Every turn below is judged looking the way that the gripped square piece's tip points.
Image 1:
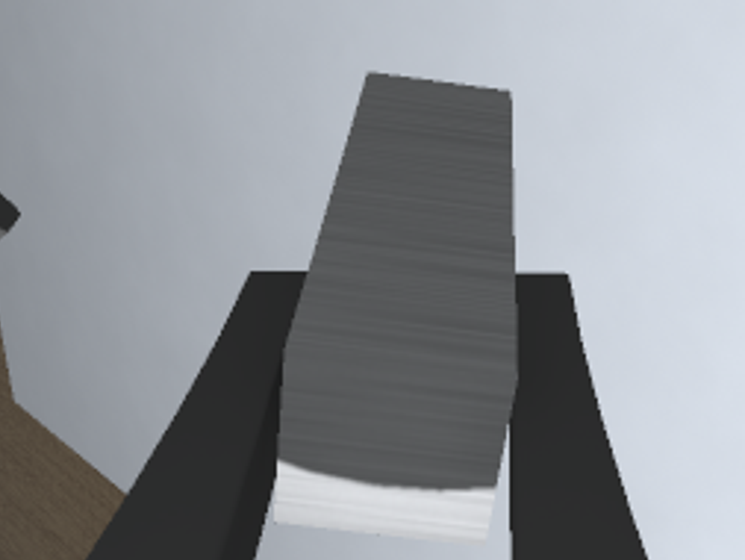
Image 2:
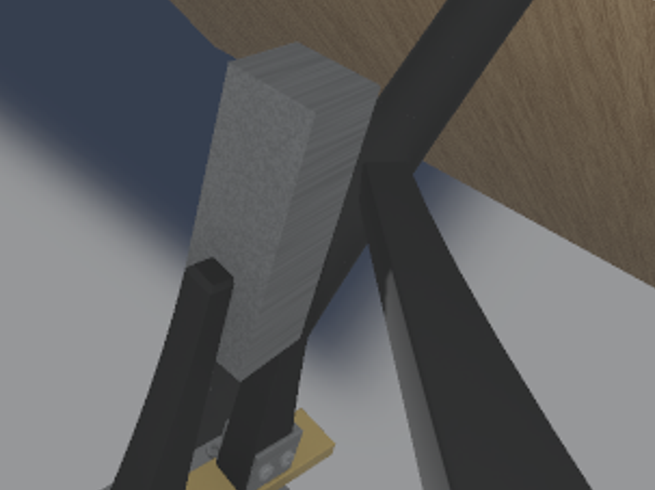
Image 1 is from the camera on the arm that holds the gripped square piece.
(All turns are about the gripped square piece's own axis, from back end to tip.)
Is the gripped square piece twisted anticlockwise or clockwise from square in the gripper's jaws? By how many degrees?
Clockwise, 8°
